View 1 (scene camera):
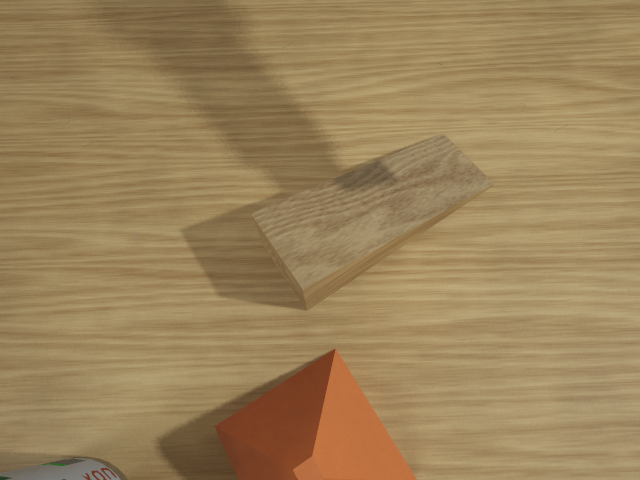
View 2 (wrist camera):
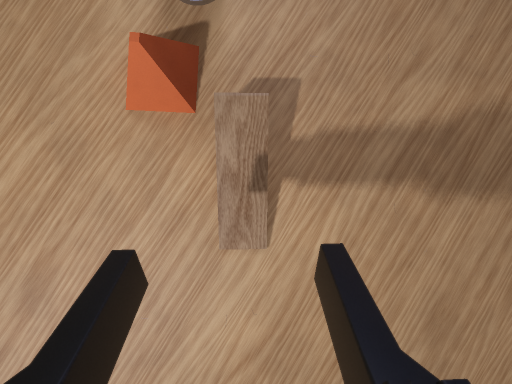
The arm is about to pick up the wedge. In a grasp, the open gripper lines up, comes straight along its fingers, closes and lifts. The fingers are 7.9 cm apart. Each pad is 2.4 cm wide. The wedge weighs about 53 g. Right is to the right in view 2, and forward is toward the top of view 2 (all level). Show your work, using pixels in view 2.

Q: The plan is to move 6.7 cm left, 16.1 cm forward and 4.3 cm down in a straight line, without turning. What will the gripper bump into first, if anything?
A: Path of the gripper's tip: [230, 265] to [136, 2]
Height above the table: 9.0 cm to 4.7 cm
Nothing is in the way.
Answer: Nothing
